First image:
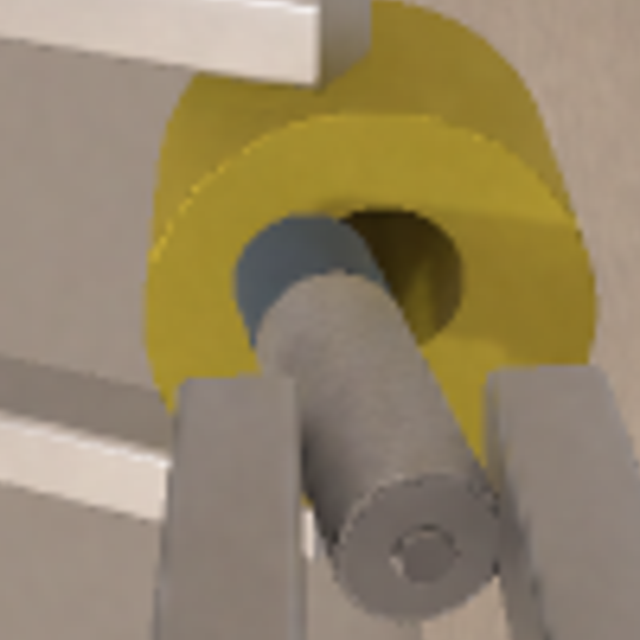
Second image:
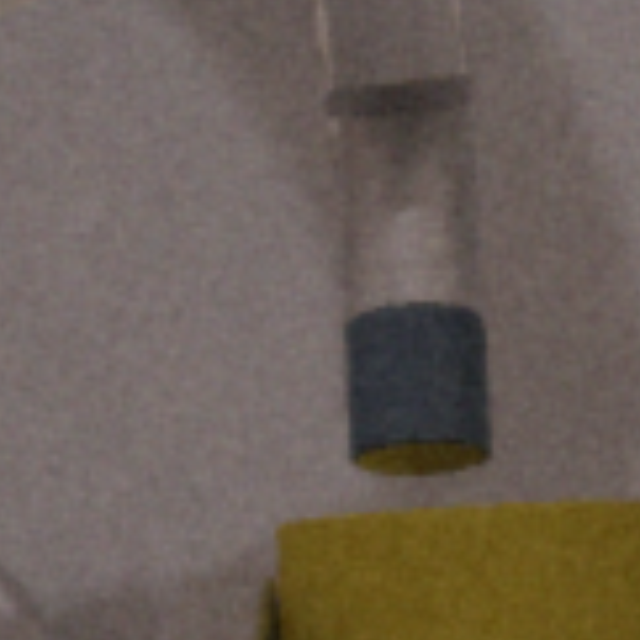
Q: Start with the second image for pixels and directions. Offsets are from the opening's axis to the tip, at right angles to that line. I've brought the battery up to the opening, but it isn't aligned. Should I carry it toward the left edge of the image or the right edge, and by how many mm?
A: The right edge, 3.5 mm
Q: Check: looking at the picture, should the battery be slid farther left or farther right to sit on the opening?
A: Farther right
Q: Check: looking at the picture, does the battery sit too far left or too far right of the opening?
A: Too far left
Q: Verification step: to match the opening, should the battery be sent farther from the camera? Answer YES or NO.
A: YES
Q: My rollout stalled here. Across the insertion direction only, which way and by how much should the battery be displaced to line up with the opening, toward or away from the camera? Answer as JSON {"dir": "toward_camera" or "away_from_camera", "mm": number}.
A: {"dir": "away_from_camera", "mm": 8.4}
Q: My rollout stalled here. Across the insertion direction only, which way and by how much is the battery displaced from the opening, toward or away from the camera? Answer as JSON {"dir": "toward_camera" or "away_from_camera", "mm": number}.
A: {"dir": "toward_camera", "mm": 8.4}
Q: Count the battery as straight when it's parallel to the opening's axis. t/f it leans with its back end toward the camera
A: false
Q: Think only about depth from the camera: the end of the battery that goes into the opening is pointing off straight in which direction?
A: Toward the camera
